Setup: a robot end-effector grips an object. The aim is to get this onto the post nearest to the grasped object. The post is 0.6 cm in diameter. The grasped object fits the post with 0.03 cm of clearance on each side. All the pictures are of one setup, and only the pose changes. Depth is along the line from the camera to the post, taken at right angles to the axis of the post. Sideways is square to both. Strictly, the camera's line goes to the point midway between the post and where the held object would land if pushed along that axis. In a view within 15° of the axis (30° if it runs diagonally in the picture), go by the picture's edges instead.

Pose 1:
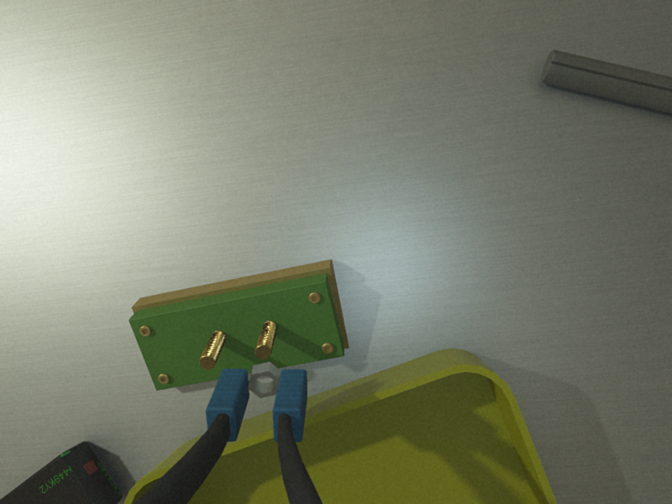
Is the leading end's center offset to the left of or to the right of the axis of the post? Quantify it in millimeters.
right, 2.9 mm
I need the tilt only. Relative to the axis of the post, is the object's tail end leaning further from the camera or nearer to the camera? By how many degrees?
further, 2.6°
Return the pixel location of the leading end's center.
[265, 374]
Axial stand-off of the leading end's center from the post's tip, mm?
14.0 mm

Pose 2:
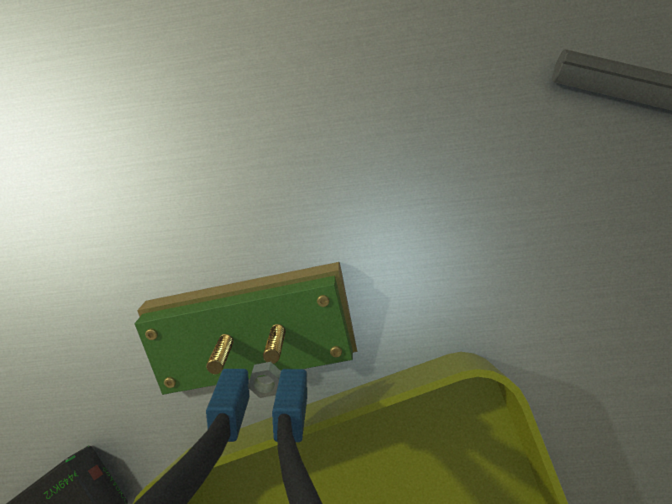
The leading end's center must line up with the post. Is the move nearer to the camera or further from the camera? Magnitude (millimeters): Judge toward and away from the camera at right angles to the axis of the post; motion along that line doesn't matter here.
nearer, 0.2 mm
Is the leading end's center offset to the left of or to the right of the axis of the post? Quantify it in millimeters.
0.0 mm
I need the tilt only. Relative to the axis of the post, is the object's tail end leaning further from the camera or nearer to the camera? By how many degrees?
nearer, 0.1°
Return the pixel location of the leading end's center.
[266, 375]
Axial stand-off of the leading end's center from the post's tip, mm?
11.2 mm

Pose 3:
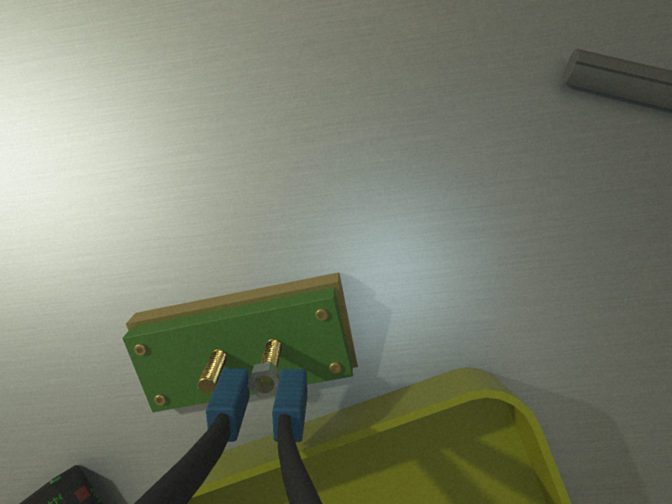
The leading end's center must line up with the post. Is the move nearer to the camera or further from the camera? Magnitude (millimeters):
0.0 mm
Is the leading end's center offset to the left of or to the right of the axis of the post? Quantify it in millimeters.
0.0 mm
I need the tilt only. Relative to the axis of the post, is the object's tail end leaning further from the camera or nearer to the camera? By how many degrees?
0.0°
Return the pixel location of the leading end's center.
[266, 375]
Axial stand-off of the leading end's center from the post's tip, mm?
0.2 mm

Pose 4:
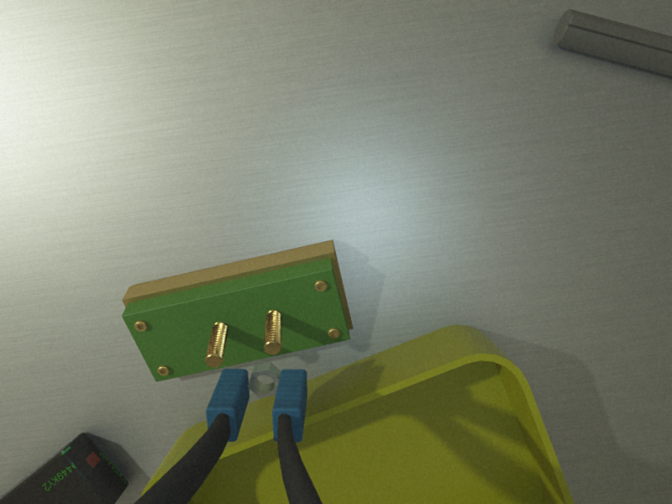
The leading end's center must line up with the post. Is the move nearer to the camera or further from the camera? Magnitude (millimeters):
nearer, 3.6 mm
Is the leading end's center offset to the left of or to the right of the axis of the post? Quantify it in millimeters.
left, 1.4 mm
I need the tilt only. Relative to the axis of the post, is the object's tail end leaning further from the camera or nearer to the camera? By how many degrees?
nearer, 8.4°
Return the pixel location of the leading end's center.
[266, 375]
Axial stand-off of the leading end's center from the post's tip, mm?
9.3 mm

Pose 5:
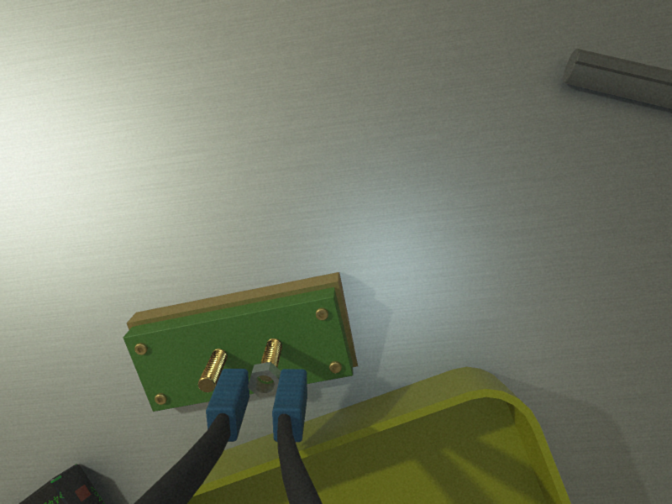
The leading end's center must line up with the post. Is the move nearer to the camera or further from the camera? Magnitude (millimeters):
0.0 mm
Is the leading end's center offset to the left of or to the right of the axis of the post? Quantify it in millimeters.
0.0 mm
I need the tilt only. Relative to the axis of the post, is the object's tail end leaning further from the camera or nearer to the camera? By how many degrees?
further, 0.1°
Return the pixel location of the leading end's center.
[266, 375]
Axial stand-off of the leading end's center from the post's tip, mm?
0.5 mm

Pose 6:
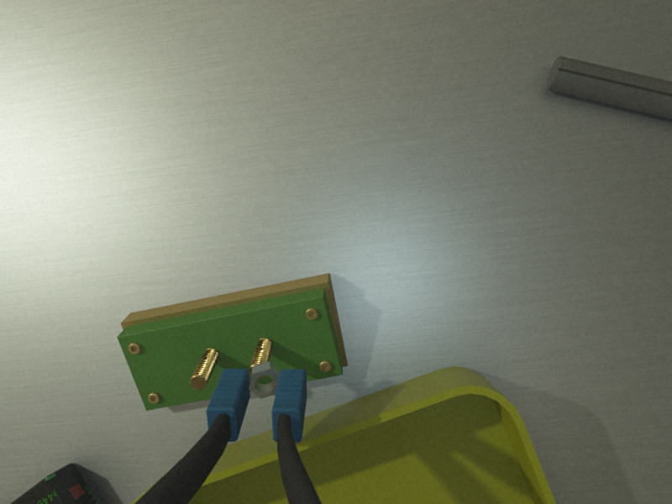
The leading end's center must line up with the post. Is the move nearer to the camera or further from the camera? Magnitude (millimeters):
further, 2.1 mm
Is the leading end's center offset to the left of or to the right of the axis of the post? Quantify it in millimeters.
right, 2.8 mm
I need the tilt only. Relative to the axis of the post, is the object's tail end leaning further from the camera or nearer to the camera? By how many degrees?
nearer, 3.8°
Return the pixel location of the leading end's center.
[264, 375]
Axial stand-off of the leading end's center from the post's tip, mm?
3.9 mm

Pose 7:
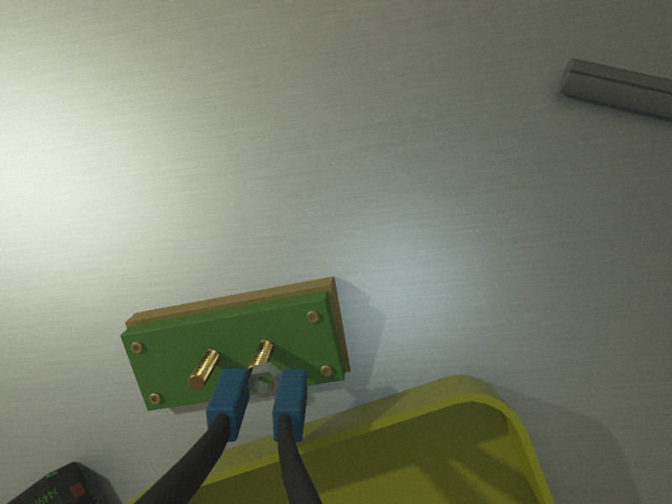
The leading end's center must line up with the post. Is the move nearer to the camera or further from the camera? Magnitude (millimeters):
further, 2.3 mm
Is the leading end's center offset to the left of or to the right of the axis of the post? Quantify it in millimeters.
right, 3.6 mm
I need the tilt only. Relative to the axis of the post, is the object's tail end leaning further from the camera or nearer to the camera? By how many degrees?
further, 6.3°
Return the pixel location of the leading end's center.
[266, 374]
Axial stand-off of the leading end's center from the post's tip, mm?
1.9 mm
